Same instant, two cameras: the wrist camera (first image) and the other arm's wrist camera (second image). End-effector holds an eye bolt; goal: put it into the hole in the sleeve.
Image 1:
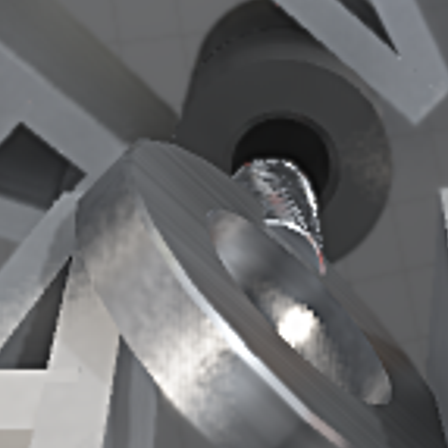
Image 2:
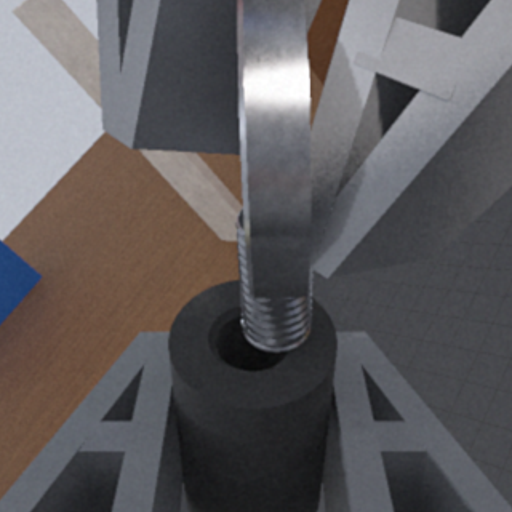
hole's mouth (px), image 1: x=280, y=169
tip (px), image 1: x=268, y=202
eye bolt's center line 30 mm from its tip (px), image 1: x=278, y=438
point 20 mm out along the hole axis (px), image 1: x=280, y=301
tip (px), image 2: x=276, y=327
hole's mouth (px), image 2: x=252, y=336
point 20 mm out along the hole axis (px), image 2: x=252, y=133
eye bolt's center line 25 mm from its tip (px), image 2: x=270, y=56
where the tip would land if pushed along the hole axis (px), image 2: x=276, y=329
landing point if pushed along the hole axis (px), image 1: x=268, y=201
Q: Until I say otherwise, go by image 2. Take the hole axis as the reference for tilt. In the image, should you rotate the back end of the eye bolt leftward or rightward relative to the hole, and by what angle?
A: Rightward, 2°
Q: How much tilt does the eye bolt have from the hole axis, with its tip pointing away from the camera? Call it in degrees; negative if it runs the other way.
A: 0
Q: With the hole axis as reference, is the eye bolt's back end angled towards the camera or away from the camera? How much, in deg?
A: 0°
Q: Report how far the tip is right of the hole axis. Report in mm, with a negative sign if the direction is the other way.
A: 2
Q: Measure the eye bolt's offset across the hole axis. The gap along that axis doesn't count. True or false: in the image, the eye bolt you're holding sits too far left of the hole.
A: False
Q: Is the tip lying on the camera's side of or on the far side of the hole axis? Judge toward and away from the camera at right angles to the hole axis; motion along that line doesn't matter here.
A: far side
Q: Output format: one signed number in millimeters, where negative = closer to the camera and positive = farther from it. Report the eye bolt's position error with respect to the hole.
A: 1
